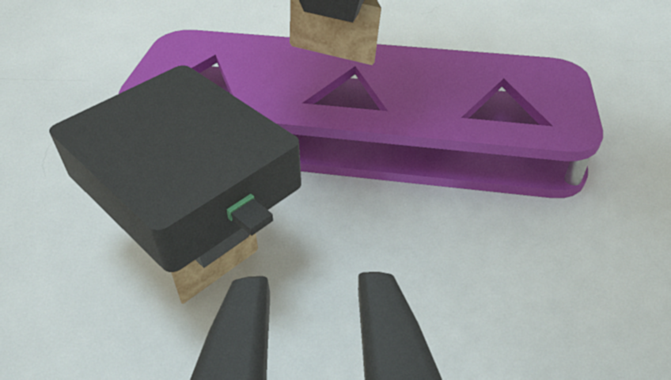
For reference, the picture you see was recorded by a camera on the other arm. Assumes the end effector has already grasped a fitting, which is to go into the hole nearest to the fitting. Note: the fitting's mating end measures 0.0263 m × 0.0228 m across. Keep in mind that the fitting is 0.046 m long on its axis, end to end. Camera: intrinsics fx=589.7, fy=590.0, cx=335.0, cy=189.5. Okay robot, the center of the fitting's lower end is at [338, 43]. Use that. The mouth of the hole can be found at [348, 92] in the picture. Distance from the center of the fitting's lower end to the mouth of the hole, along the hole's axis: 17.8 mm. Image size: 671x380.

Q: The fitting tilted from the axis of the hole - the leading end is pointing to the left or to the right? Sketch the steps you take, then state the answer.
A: Leading end at [338, 43]
10 mm back along its center line: [341, 13]
If it were straight, that would be at [338, 13]
The difference has a component of 2.6 px to the right
At about 3.42 px/mm, that's 2.6 / 3.42 = 0.8 mm
Its back end leans asin(0.8 / 10) = 5° that way, so its leading end points to the left
Answer: Left
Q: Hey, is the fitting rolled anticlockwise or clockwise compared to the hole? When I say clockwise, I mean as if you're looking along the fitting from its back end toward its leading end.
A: Clockwise
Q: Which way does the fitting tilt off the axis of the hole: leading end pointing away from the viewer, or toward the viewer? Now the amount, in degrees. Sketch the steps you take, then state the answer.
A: If it were straight, the fitting would be seen about 59° from end-on
It's seen about 59° from end-on
Its back end leans 59 - 59 = 0°
Answer: 0 degrees
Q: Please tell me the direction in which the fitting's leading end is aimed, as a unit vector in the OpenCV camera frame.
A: [-0.07, 0.70, 0.71]
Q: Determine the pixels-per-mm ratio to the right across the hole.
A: 3.1
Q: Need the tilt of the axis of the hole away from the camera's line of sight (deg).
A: 55
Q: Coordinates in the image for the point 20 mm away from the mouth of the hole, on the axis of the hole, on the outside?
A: [348, 37]
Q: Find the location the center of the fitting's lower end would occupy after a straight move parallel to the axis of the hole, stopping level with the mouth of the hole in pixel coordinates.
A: [339, 92]
